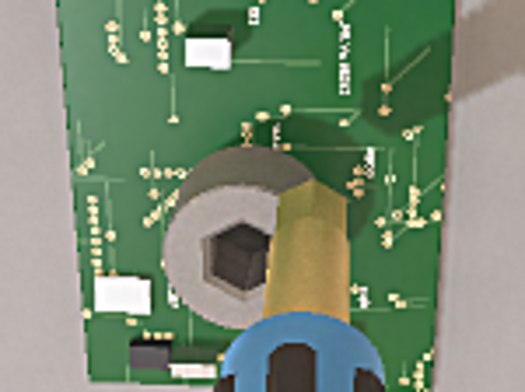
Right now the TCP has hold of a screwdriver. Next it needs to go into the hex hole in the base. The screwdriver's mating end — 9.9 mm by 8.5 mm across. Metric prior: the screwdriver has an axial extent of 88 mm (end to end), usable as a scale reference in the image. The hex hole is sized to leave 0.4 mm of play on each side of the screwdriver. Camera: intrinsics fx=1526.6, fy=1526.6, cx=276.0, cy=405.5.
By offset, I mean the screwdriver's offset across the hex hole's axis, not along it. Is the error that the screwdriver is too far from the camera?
No
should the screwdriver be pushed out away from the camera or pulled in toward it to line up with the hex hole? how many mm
pushed out away from the camera, 12 mm
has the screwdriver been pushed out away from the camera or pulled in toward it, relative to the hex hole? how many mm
pulled in toward the camera, 12 mm
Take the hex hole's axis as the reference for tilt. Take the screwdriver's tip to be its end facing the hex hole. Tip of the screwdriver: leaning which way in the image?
Left
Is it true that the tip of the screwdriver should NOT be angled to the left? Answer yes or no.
yes
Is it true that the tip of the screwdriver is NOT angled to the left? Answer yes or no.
no
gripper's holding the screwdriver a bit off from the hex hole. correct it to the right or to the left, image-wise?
to the left
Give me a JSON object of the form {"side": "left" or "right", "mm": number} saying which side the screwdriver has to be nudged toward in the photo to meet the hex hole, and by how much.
{"side": "left", "mm": 8}
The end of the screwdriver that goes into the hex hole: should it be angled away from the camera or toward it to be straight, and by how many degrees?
Away from the camera, 3.5°
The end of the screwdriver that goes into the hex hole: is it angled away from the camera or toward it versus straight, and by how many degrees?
Toward the camera, 3.5°
